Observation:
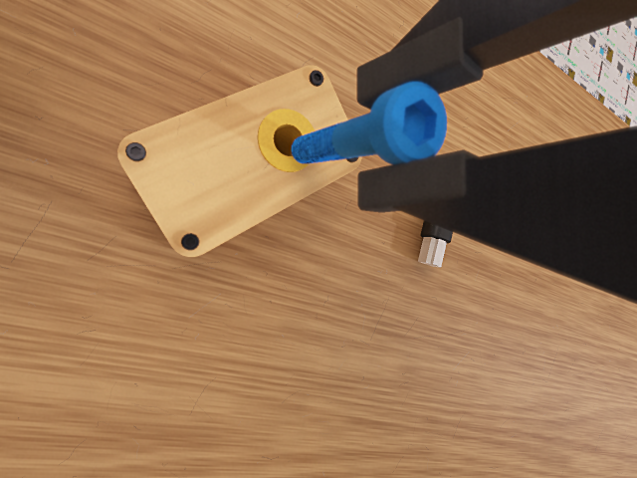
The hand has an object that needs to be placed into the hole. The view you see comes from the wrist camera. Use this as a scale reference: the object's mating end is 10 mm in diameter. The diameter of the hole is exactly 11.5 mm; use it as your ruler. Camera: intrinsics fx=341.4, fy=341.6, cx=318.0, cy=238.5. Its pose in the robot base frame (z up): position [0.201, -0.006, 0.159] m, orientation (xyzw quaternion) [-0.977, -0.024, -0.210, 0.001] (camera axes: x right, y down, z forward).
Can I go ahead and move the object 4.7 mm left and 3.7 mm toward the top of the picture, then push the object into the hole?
Not yet. Swing the object's back end 8° toward the top of the picture, pivoting on its tip. Then make that move, and slide it straight in.
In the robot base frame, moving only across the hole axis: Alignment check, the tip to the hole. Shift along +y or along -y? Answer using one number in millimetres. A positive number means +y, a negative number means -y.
3.4
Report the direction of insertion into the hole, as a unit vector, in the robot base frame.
[0.00, 0.00, -1.00]
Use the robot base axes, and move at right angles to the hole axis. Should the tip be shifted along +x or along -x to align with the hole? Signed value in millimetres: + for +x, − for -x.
-4.9
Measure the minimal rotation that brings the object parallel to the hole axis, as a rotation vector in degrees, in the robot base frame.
[-8, 0, 0]
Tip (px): x=303, y=150
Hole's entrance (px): x=288, y=140
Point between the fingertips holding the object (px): x=369, y=142
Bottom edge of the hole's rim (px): x=288, y=156
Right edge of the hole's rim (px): x=303, y=142
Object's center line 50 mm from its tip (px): x=384, y=131
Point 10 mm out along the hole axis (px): x=298, y=132
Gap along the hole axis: 2.6 mm
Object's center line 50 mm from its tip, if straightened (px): x=386, y=98
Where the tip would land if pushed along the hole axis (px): x=301, y=151
